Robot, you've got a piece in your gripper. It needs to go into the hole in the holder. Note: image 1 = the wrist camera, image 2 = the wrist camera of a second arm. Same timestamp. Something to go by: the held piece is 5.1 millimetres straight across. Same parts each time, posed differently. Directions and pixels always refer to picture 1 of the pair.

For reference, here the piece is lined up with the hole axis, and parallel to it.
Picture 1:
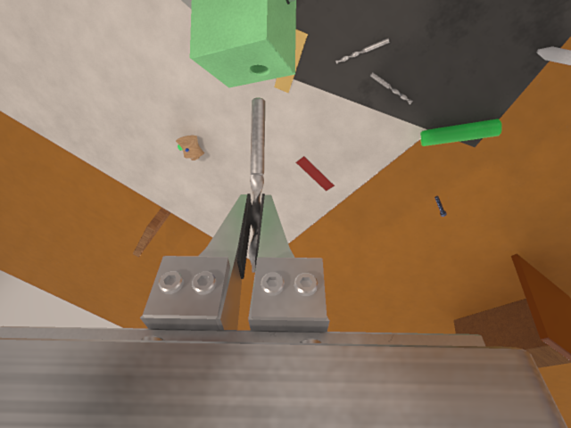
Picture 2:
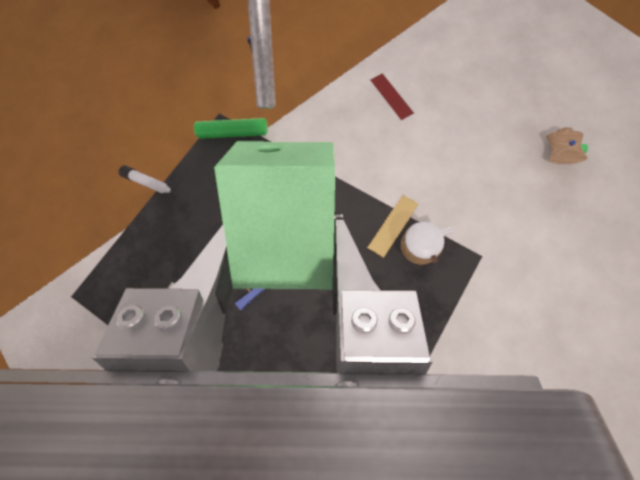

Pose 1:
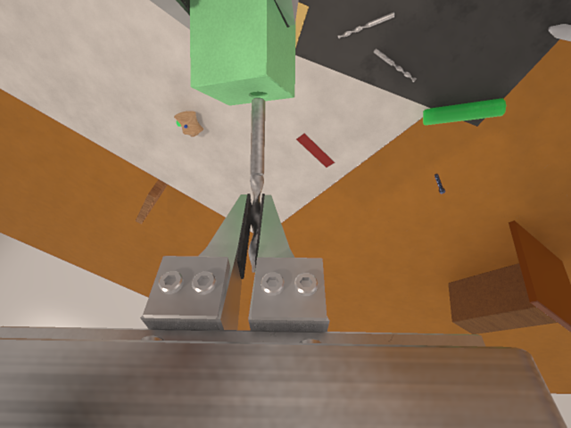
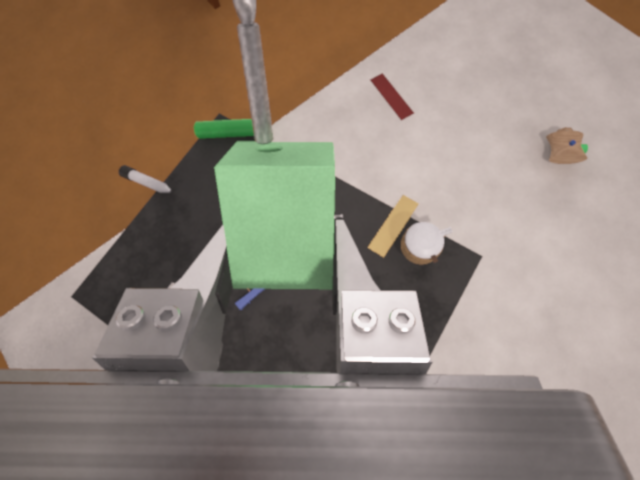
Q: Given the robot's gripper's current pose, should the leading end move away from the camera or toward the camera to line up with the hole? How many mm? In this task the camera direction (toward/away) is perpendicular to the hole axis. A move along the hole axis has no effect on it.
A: Away, 2 mm
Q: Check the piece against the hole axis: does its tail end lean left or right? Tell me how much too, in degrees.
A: Left, 1 degree

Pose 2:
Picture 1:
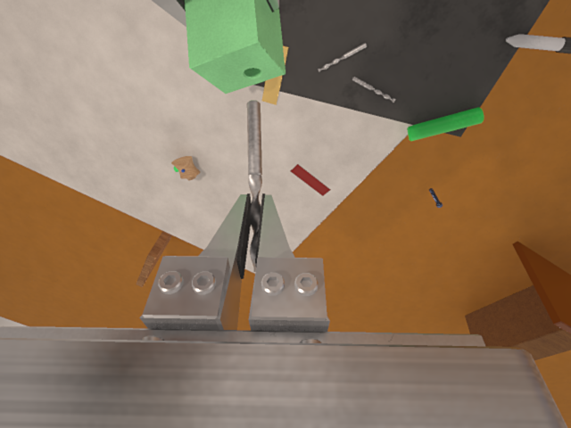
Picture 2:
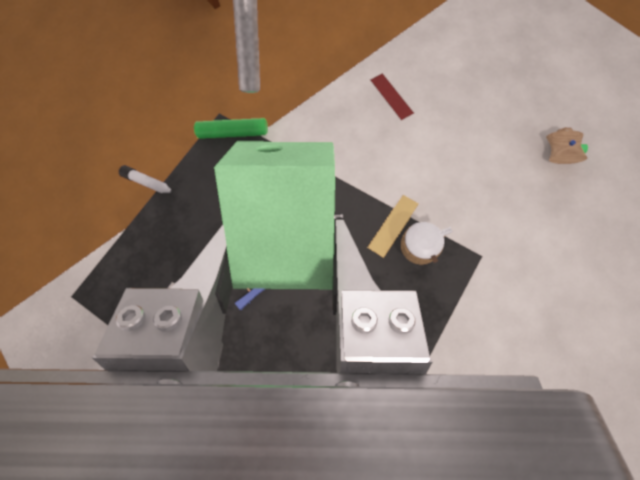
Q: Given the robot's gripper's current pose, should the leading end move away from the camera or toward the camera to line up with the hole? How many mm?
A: Away, 7 mm
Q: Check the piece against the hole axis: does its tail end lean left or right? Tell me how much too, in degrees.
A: Left, 4 degrees

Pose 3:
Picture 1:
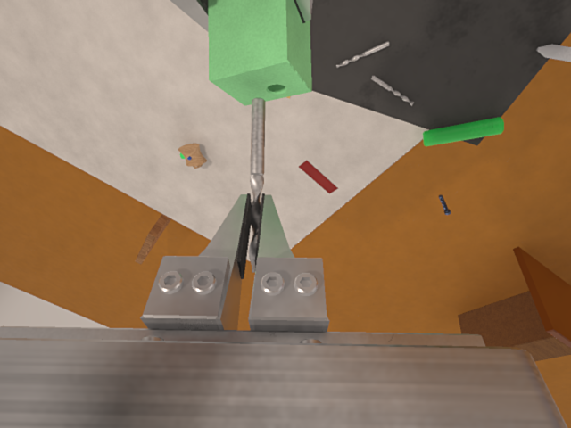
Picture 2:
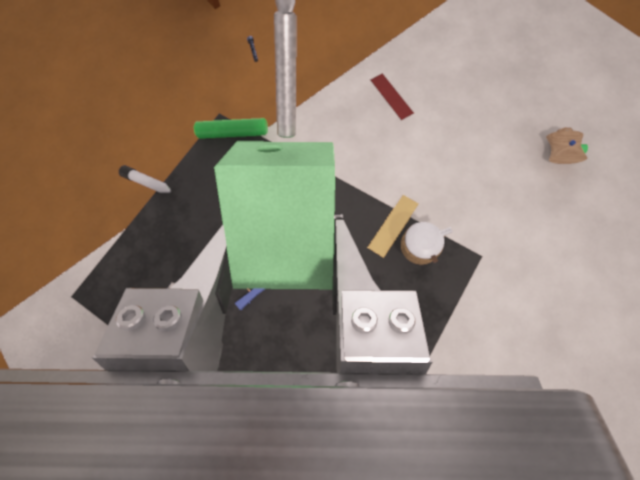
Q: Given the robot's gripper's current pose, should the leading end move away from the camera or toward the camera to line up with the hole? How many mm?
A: Away, 1 mm
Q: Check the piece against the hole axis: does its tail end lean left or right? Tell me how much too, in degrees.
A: Left, 2 degrees
